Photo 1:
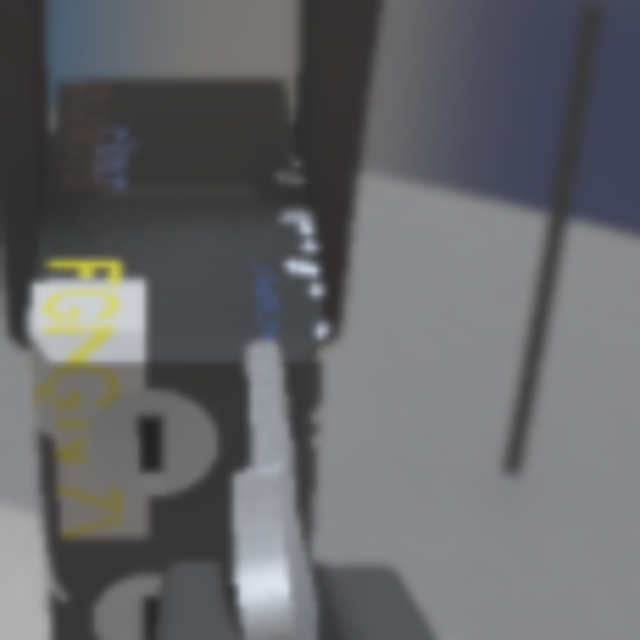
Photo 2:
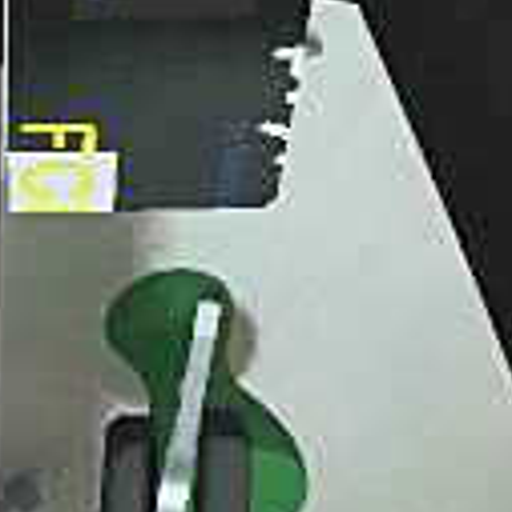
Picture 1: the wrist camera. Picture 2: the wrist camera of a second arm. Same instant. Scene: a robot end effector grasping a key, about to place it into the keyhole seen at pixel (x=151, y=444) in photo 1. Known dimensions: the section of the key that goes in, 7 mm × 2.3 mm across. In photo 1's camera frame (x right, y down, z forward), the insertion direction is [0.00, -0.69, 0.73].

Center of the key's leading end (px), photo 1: [266, 356]
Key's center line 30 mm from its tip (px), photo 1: [282, 573]
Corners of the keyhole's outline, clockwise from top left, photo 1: [137, 413], [165, 413], [165, 473], [138, 473]
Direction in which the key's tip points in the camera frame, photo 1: [0.02, -0.67, 0.74]
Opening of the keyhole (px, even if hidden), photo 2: [111, 148]
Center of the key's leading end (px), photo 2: [211, 295]
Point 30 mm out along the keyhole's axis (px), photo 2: [101, 307]
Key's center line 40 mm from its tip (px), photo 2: [175, 479]
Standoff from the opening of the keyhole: 8 mm
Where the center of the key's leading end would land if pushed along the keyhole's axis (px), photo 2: [219, 248]
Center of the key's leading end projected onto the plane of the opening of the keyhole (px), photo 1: [262, 308]
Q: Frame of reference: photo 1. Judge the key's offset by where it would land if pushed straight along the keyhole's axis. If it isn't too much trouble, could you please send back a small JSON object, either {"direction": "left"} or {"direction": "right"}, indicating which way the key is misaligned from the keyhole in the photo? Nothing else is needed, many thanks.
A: {"direction": "right"}
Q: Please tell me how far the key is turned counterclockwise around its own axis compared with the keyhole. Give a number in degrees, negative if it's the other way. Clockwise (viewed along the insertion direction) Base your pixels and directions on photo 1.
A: 13.0
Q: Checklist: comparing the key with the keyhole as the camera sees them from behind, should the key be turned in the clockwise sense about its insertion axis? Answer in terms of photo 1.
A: Yes
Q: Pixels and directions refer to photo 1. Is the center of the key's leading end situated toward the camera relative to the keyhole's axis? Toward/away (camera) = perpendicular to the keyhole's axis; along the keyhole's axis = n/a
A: Yes
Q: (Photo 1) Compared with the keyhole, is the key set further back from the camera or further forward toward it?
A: Further forward
